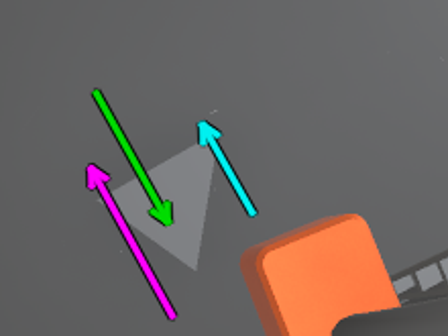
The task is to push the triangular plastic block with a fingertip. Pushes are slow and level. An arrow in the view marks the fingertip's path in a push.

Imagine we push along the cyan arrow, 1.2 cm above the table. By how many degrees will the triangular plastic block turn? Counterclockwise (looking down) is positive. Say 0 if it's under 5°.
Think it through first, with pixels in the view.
The push goes from (252, 213) to (202, 124).
In the view, it goes mostly up.
The center of mass is at (170, 199).
The push's line passes right of the center of mass.
Pushing up, right of the center of mass, turns it counterclockwise.
Answer: 15
